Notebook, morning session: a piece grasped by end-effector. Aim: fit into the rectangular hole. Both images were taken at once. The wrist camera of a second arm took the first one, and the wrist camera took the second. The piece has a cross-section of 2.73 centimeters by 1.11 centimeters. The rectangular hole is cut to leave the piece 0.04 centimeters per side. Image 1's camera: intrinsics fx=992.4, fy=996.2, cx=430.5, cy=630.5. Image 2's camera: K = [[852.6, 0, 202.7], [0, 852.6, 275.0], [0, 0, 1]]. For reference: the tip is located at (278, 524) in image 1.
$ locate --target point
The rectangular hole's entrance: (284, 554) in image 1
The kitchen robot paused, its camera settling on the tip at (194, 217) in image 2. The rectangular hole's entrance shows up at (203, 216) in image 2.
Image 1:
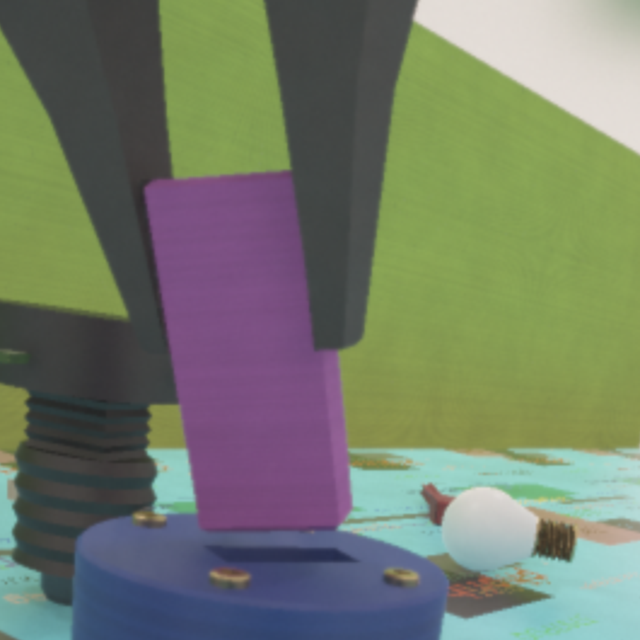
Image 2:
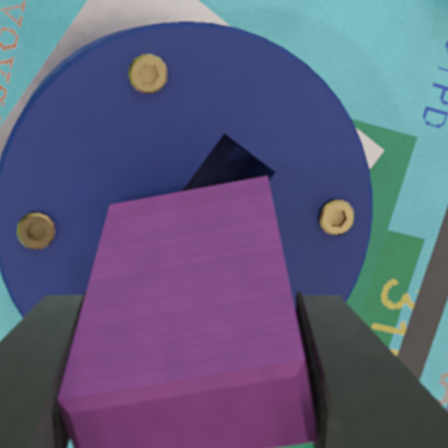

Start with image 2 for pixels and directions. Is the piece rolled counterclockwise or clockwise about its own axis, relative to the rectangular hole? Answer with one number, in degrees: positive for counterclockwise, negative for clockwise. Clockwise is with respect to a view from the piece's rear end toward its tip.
-41
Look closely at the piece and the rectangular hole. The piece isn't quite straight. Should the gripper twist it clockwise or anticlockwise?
anticlockwise
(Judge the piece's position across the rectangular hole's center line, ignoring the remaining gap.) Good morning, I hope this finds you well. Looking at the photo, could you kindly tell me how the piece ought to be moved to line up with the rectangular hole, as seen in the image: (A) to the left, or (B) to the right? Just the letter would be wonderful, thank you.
B
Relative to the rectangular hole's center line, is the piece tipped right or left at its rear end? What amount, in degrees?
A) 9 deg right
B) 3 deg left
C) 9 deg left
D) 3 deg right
C
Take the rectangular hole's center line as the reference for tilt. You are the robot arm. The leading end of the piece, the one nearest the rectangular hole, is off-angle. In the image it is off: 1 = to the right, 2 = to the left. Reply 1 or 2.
1
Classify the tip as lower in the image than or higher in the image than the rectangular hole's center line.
higher
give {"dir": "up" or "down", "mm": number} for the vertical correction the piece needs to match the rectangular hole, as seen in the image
{"dir": "down", "mm": 0.9}
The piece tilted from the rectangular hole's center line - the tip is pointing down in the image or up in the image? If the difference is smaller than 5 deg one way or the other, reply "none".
up
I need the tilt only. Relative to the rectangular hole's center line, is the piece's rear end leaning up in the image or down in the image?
down
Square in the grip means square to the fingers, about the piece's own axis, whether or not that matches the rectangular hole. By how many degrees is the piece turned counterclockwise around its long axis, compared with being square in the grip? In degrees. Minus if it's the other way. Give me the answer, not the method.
11
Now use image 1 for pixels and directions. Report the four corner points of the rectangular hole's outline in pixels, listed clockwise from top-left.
(202, 545), (335, 547), (363, 562), (226, 562)
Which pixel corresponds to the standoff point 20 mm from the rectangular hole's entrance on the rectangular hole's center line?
(295, 449)
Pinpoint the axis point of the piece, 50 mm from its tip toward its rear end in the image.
(242, 243)
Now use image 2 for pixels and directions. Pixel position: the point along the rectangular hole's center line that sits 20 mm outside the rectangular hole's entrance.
(223, 241)
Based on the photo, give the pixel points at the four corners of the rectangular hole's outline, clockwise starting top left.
(224, 133), (275, 172), (183, 295), (131, 260)
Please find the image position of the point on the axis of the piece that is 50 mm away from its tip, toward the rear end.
(190, 374)
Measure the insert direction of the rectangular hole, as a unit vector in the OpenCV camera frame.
[-0.16, -0.26, 0.95]
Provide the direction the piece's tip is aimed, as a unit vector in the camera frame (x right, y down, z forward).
[0.00, -0.44, 0.90]
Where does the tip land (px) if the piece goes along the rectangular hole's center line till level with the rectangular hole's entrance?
(190, 211)
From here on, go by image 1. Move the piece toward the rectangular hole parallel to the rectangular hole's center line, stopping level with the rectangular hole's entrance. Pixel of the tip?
(275, 551)
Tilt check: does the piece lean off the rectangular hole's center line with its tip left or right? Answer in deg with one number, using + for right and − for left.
13
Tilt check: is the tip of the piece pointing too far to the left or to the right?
right
